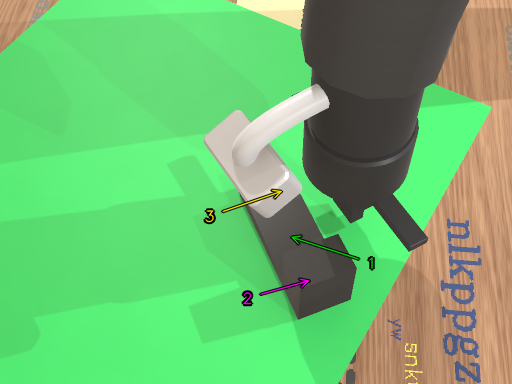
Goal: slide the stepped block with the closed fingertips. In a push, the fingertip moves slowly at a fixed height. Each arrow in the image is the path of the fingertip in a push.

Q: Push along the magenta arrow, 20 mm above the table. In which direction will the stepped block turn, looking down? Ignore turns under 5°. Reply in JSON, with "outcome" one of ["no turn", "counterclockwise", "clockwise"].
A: {"outcome": "counterclockwise"}

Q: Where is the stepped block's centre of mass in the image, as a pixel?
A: (301, 252)
